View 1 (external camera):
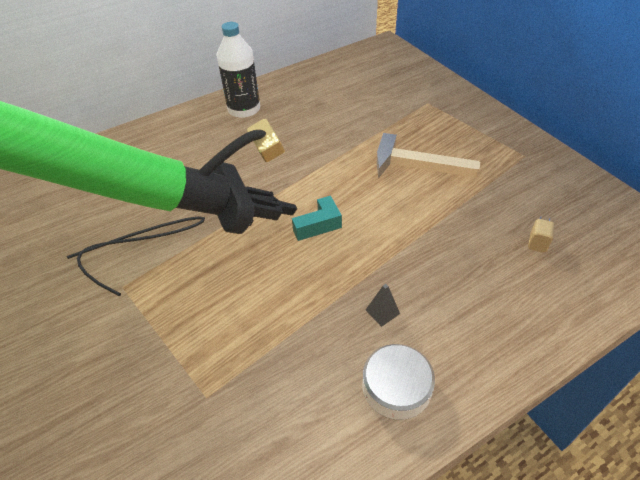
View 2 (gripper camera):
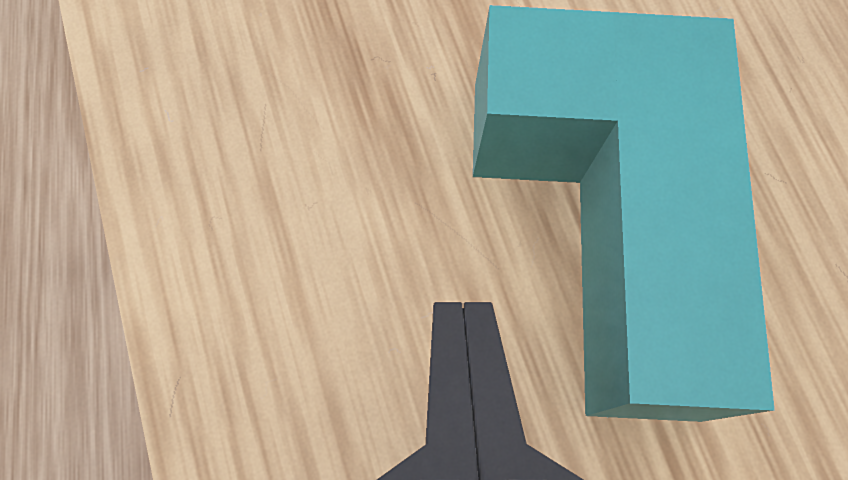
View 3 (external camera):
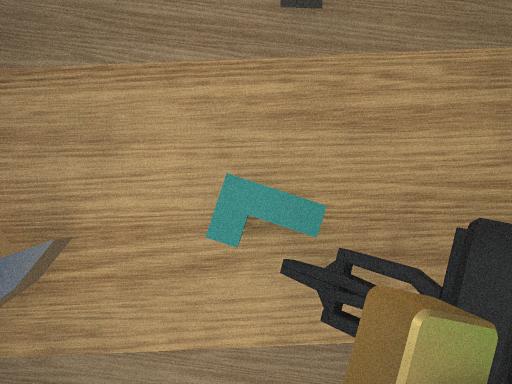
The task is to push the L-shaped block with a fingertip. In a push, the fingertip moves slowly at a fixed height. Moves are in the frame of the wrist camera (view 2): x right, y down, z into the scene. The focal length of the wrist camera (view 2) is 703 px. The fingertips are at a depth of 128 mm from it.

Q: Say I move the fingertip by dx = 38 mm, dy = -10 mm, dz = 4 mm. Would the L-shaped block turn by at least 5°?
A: Yes.

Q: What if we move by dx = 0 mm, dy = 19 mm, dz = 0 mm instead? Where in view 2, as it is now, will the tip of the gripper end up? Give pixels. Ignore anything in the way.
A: (460, 437)

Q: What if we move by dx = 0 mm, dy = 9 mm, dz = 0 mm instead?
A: (460, 382)
